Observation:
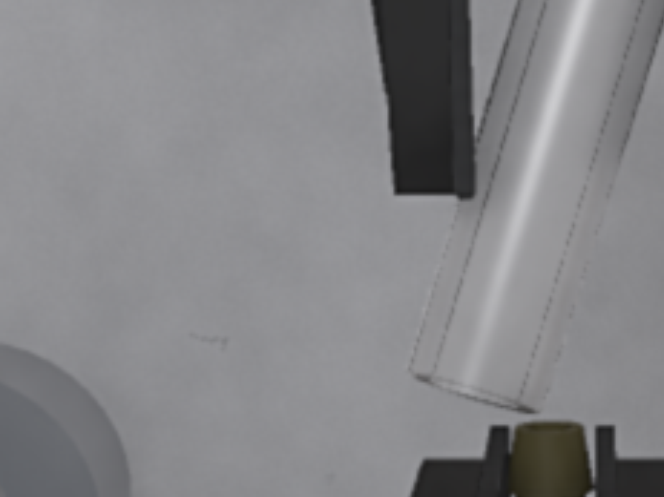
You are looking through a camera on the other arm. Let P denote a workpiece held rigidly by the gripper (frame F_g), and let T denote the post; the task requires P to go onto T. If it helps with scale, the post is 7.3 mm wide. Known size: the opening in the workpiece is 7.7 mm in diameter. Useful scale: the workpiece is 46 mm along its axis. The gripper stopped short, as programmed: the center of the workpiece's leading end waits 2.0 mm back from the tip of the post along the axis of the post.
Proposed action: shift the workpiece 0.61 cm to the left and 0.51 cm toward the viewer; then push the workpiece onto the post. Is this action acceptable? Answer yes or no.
No. That move goes the wrong way. Tilt the workpiece's back end 18° to the left and 5° toward the viewer, pivoting on its leading end. Move the workpiece 0.61 cm to the right and 0.51 cm toward the viewer. Then push it straight on.
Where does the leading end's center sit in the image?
[474, 393]
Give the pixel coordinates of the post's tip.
[549, 426]
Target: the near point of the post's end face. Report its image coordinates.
[550, 433]
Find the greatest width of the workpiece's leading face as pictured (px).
143
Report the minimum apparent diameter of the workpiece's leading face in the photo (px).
12
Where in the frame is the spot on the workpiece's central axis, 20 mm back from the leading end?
[545, 161]
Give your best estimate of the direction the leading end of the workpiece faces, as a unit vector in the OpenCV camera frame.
[-0.30, 0.95, 0.10]
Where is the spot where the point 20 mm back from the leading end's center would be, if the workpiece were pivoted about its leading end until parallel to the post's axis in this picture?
[466, 149]
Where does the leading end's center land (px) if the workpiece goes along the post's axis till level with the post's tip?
[475, 417]
